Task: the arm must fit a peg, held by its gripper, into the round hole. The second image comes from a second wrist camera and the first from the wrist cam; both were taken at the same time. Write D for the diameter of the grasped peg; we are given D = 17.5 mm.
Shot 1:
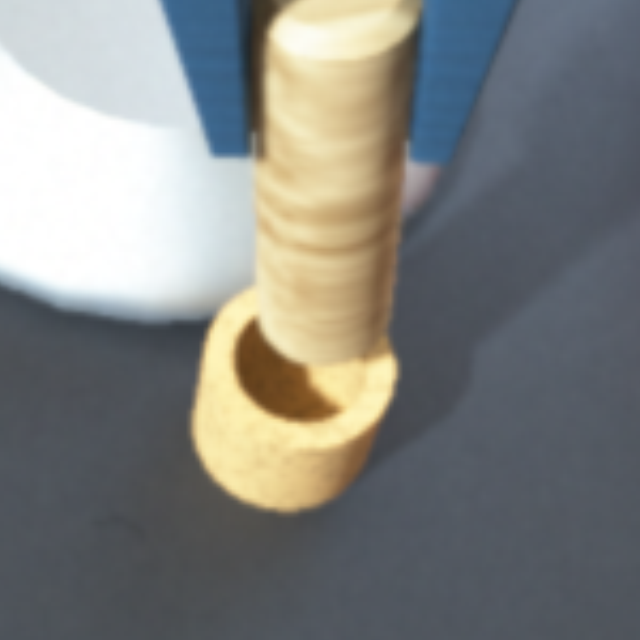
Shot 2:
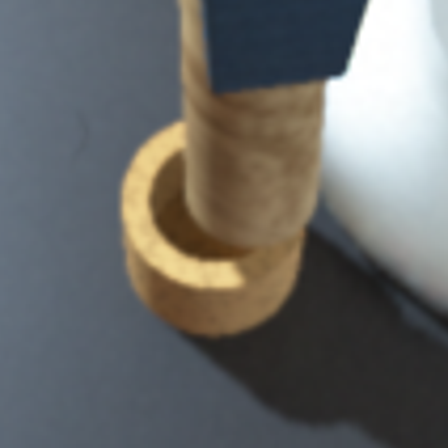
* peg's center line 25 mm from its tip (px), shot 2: [255, 94]
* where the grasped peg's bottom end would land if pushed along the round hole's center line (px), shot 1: [318, 334]
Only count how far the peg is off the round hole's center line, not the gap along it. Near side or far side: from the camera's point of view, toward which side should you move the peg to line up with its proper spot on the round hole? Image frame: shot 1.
Near side
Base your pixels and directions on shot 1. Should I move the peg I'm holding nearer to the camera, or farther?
I should move it nearer.
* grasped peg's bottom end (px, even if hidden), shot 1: [323, 315]
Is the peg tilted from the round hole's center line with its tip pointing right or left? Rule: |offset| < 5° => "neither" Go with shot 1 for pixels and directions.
right
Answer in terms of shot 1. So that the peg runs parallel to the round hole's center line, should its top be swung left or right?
right
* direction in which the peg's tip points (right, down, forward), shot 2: [0.02, 0.54, 0.84]
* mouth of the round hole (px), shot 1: [300, 361]
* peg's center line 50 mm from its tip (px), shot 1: [332, 85]
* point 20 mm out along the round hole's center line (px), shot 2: [218, 138]
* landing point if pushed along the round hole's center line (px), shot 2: [249, 211]
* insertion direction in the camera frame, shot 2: [0.00, 0.44, 0.90]
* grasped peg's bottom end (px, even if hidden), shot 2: [251, 197]
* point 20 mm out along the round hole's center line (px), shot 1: [321, 286]
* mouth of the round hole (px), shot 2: [215, 200]
